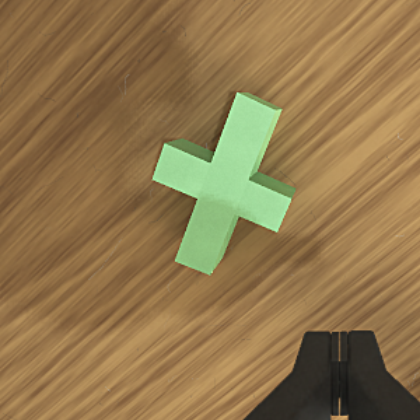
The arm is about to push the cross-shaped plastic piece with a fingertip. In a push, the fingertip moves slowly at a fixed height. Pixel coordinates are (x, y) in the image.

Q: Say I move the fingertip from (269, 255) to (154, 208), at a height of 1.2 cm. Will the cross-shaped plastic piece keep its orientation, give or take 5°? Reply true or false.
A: false
